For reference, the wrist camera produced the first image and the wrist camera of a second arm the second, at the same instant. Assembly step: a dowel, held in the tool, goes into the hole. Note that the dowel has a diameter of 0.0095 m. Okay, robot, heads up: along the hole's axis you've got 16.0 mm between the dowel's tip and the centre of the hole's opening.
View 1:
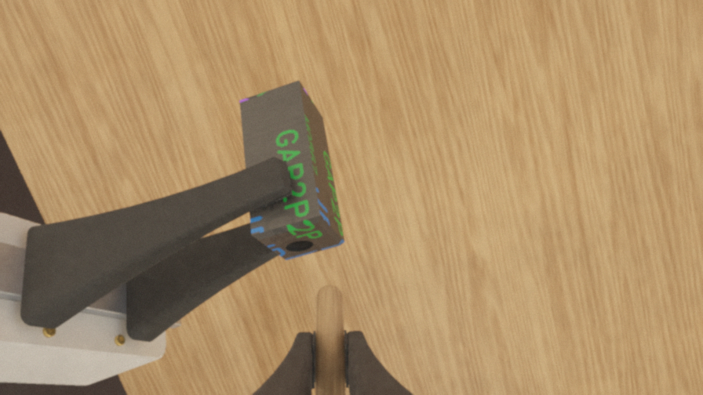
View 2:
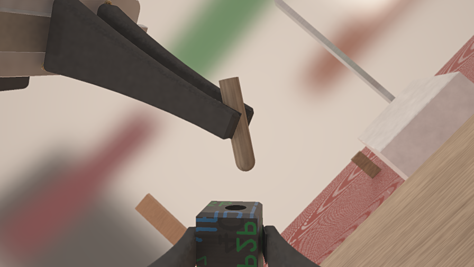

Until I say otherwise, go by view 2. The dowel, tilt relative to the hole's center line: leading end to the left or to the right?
right
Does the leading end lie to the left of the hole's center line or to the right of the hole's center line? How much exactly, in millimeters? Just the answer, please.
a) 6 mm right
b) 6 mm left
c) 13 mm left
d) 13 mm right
a
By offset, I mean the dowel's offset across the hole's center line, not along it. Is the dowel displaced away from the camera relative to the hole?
Yes
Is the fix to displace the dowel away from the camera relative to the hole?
No
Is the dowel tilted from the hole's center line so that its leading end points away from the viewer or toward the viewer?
away
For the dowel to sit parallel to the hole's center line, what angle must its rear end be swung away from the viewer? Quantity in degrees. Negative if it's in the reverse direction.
3
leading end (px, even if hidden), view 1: (329, 286)
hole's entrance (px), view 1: (299, 246)
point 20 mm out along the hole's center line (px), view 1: (306, 299)
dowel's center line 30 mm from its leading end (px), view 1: (330, 372)
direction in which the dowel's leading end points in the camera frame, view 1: [-0.04, -0.82, 0.58]
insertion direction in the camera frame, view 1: [-0.17, -0.88, 0.45]
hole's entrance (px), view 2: (235, 207)
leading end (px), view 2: (247, 170)
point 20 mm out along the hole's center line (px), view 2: (235, 164)
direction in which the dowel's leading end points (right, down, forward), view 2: [0.20, 0.98, 0.10]
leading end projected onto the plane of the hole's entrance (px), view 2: (247, 204)
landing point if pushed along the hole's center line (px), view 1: (323, 245)
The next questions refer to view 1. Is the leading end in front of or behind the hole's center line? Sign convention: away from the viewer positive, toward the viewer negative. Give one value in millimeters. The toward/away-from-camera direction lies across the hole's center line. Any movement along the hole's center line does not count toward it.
2
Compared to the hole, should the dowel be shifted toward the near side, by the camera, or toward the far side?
Toward the near side, 2 mm.
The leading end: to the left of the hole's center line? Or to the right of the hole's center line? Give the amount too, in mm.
right, 8 mm
